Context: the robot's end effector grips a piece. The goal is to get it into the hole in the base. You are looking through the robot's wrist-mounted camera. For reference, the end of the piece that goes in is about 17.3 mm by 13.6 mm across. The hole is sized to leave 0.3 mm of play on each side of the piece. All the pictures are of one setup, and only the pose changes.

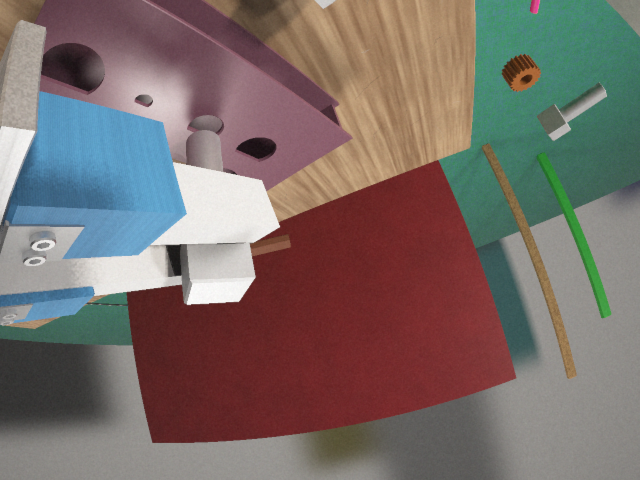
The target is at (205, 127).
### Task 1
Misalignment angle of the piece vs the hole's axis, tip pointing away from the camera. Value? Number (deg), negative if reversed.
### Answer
6
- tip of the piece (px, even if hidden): (203, 141)

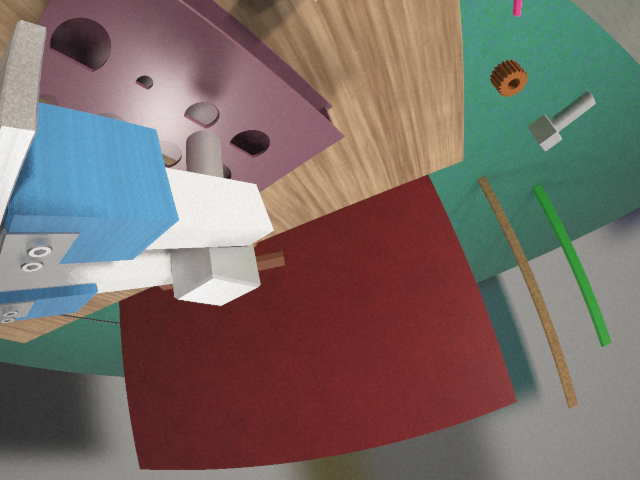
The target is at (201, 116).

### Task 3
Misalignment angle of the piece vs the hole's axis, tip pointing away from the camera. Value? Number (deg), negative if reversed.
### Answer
0
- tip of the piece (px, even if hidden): (202, 142)

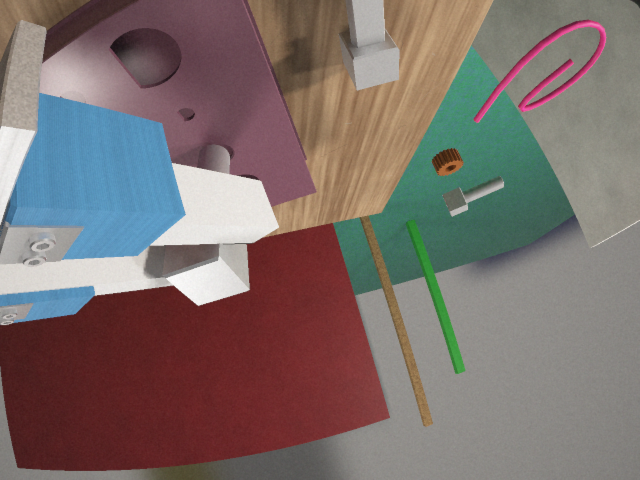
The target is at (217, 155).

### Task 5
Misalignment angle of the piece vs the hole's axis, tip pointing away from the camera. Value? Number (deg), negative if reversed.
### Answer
18
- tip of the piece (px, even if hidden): (213, 157)

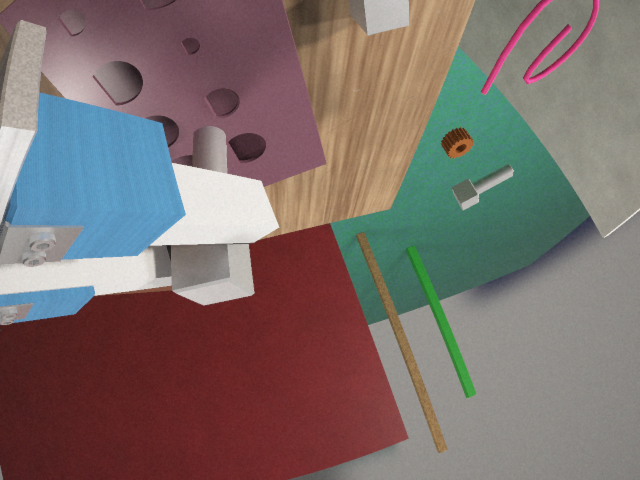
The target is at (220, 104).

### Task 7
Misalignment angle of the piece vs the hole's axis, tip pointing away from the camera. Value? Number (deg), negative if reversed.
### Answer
-4
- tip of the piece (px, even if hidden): (208, 137)

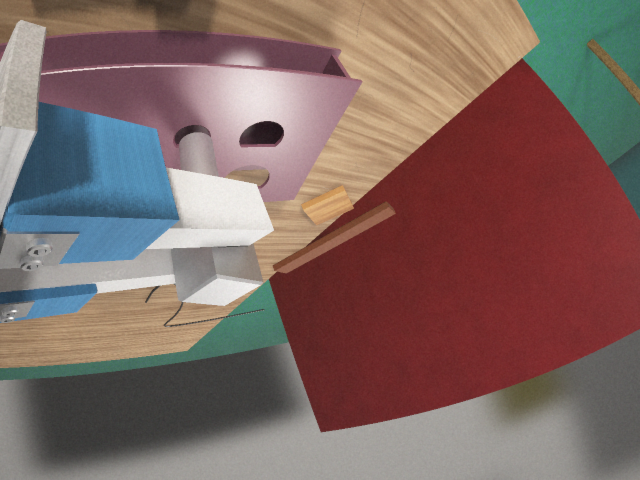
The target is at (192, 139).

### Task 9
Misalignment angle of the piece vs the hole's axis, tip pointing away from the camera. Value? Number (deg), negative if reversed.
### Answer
2
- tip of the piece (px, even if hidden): (195, 144)

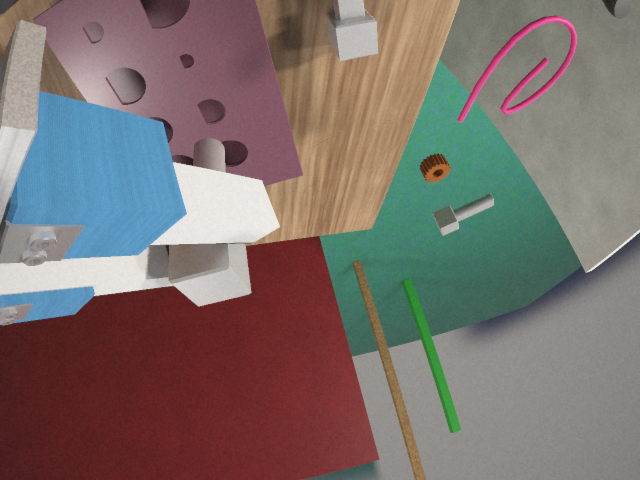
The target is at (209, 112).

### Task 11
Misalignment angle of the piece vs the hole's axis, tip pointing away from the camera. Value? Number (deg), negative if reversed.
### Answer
2
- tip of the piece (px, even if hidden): (208, 150)

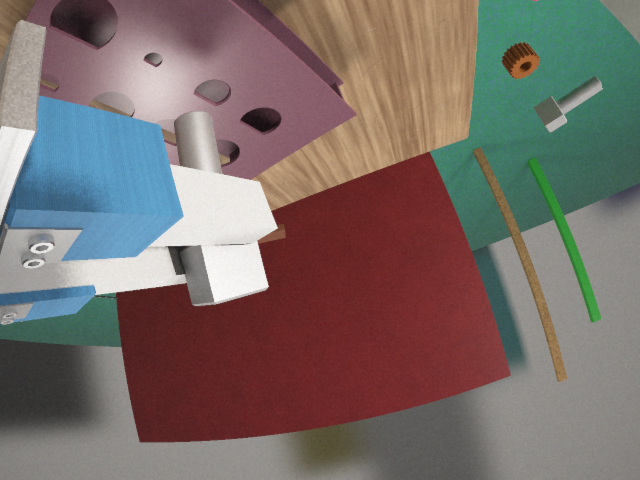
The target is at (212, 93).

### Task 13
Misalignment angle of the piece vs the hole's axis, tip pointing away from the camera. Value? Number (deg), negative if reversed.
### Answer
-16
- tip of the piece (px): (192, 119)

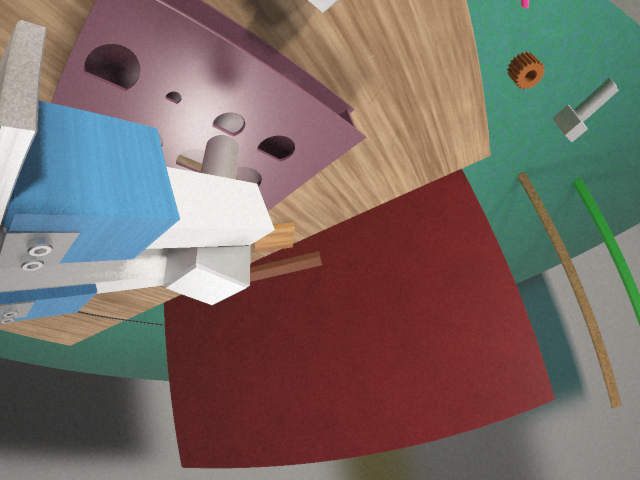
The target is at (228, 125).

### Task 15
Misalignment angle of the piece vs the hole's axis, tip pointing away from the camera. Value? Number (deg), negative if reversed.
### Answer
5
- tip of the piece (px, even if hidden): (222, 147)
